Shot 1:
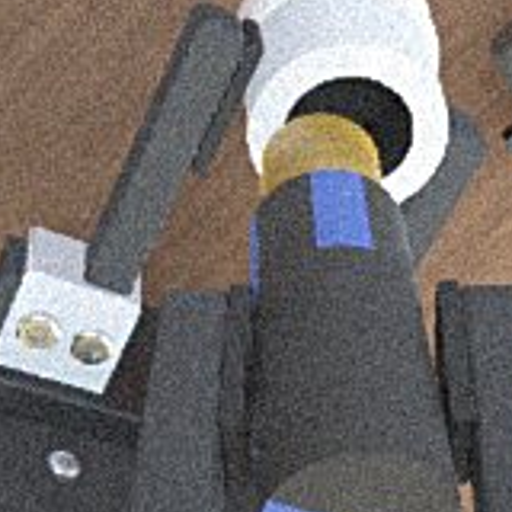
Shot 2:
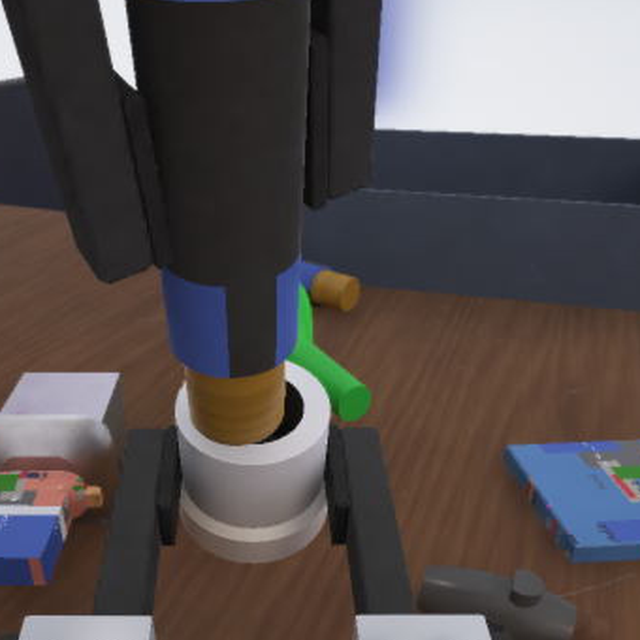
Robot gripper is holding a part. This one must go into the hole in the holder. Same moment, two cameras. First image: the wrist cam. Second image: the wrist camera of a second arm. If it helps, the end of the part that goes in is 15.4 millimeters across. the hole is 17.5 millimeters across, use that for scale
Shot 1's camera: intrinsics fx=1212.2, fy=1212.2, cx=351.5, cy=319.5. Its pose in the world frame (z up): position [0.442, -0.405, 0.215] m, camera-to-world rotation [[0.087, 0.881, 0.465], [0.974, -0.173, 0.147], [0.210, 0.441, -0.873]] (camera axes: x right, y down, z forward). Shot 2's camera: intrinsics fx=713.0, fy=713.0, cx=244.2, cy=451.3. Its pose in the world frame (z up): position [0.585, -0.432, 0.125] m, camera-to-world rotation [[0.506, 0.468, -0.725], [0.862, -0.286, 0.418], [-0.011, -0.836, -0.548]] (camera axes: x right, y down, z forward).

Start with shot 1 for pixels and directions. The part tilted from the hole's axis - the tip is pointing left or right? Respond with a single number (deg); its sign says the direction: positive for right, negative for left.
0.4
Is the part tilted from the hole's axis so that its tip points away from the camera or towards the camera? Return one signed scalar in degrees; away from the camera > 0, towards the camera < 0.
0.7
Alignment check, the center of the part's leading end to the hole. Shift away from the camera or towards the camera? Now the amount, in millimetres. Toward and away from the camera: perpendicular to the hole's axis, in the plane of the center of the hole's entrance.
1.9 mm towards
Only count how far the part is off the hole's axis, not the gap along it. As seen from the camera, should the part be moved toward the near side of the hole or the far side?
near
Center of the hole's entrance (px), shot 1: (348, 134)
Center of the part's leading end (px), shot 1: (319, 162)
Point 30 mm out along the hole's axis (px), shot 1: (372, 276)
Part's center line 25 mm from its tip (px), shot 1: (332, 280)
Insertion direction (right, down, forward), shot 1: [-0.09, -0.65, 0.76]
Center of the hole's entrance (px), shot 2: (252, 406)
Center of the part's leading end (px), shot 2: (237, 412)
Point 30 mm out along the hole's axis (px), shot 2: (251, 251)
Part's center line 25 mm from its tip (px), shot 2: (231, 283)
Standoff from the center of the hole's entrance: 2.5 mm
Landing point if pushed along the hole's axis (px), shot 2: (237, 423)
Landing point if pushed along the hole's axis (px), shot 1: (317, 152)
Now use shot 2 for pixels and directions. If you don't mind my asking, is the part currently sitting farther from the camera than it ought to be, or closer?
closer
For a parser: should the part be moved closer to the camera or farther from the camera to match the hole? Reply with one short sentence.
It should be moved farther from the camera.
